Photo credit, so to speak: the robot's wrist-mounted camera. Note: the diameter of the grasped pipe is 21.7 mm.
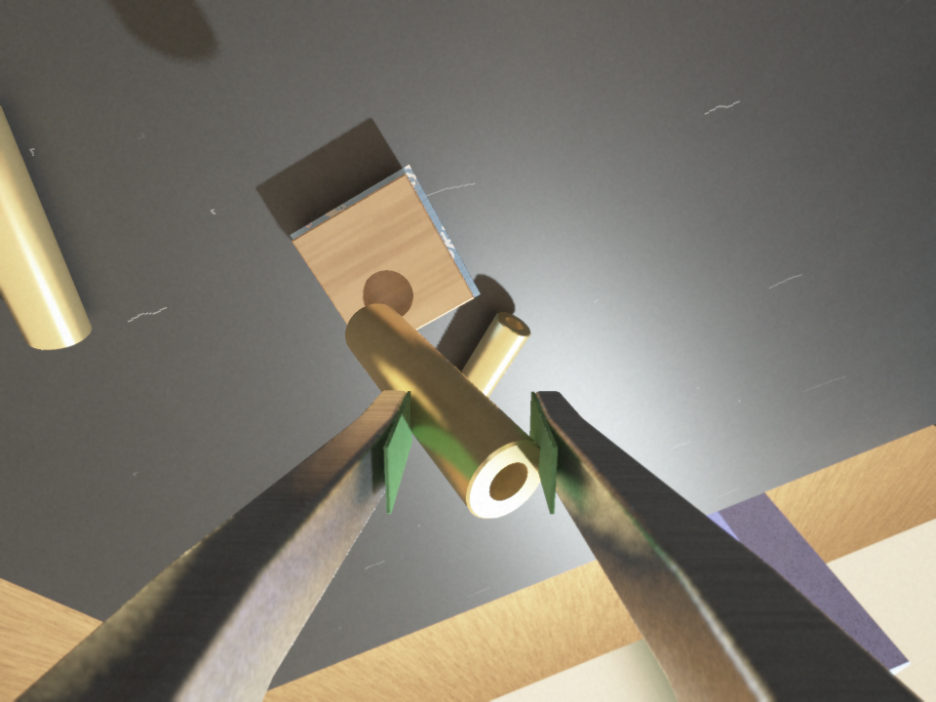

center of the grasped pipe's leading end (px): [374, 331]
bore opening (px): [387, 295]
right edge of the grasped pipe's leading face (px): [402, 325]
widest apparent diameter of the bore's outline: 52 px
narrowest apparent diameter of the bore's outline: 49 px
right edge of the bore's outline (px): [413, 295]
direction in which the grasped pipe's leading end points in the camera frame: [-0.50, -0.42, 0.76]
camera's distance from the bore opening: 21.2 cm
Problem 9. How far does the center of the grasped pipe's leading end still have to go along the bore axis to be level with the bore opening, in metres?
Unclear when looking along the axis: probably 0.0170 to 0.0390 m. A look from the side would help.
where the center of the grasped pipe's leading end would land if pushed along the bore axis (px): [383, 309]
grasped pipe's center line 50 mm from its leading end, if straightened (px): [354, 383]
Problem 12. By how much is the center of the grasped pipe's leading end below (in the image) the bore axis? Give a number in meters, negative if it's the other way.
0.0058
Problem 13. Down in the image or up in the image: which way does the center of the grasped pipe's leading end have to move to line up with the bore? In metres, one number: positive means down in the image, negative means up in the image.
-0.0058
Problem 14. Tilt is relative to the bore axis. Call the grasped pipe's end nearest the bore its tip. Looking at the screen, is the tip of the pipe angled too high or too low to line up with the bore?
Too high
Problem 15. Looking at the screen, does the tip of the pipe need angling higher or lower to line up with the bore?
Lower
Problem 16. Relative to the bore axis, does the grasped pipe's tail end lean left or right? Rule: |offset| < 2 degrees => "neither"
right
